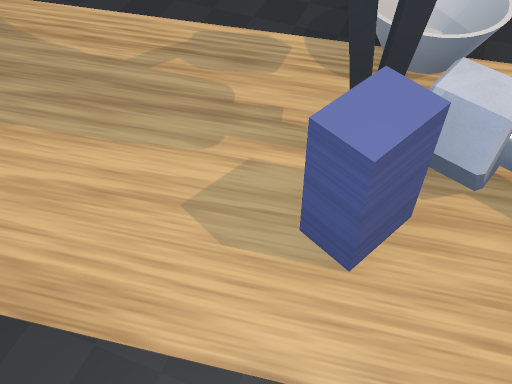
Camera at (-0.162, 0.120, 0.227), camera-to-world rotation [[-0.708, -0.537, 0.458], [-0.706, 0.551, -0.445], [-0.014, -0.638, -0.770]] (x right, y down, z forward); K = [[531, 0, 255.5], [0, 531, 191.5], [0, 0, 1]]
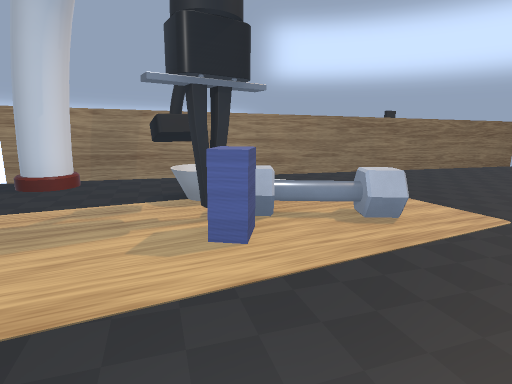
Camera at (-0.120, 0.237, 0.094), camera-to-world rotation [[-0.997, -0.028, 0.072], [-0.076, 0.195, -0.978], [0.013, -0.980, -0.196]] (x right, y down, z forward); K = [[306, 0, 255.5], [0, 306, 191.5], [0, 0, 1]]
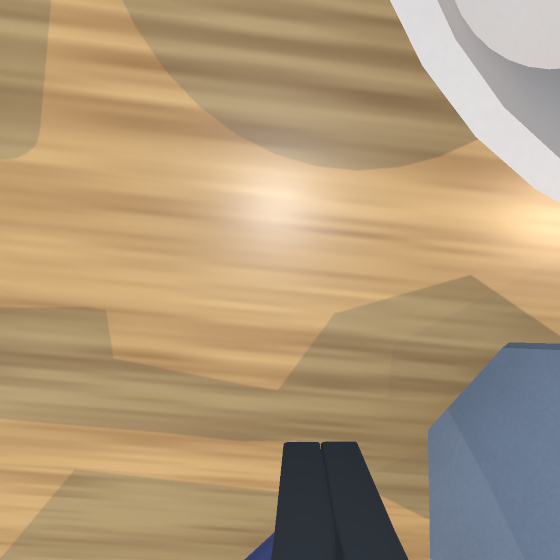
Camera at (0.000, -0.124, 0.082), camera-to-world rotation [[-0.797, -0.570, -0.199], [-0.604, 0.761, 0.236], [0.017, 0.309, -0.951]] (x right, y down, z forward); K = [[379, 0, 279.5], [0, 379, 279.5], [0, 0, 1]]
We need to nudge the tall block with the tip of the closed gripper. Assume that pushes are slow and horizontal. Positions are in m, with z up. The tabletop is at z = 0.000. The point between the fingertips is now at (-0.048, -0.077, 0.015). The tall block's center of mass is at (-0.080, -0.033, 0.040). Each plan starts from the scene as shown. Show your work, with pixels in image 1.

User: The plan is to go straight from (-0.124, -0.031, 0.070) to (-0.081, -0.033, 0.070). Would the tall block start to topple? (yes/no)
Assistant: Center of mass: (366, 173)
Path: (467, 185) to (379, 128)
The push is 0.070 m up, and the edge of the base is 0.017 m past the center of mass.
Tipping takes table friction over about 0.2, and most tables have more.
Answer: yes

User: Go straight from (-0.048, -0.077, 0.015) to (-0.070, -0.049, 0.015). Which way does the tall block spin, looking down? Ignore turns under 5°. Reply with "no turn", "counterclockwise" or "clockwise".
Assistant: Center of mass: (366, 173)
Path: (363, 132) to (363, 179)
Looking along the push, its line passes 0.002 m left of the center of mass.
That leaves almost no lever to turn it.
Answer: no turn
